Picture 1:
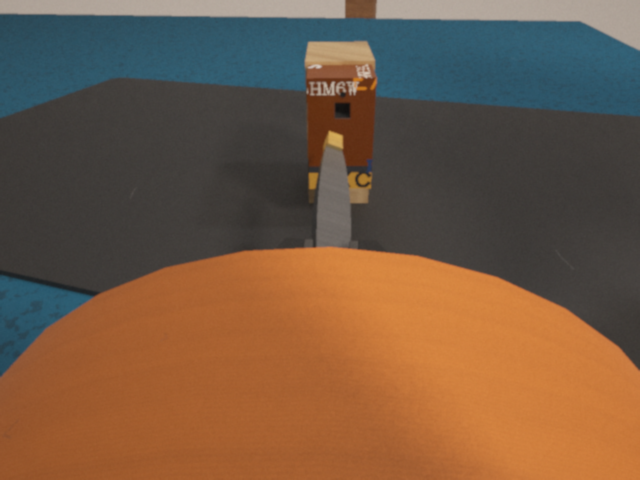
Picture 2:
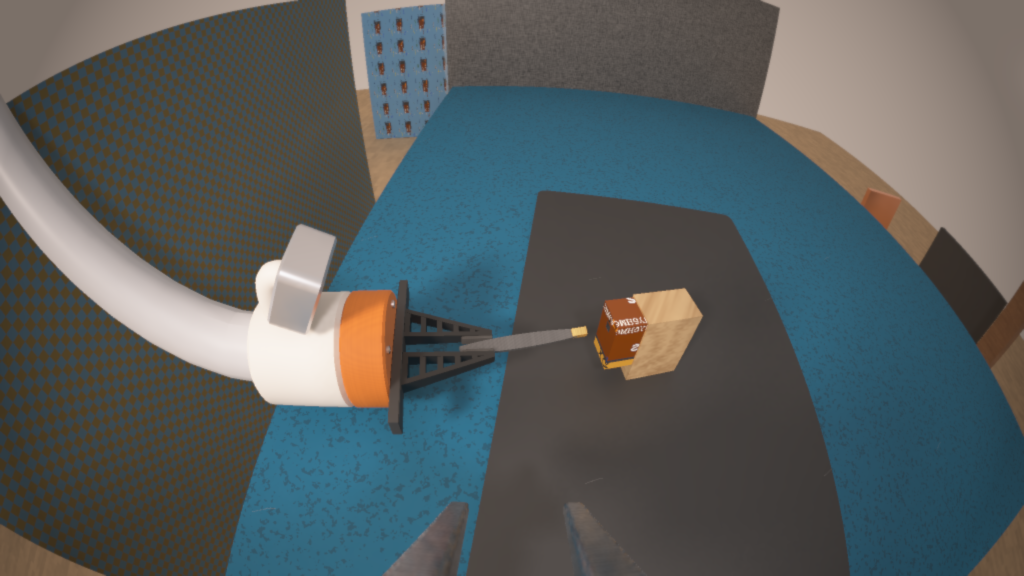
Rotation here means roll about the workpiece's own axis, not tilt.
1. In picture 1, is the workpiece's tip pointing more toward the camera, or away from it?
away
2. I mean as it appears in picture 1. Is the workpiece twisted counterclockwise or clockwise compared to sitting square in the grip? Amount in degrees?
clockwise, 20°
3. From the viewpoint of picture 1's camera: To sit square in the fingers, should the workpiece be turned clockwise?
no
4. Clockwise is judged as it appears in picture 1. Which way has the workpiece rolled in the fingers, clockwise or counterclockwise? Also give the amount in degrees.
clockwise, 20°
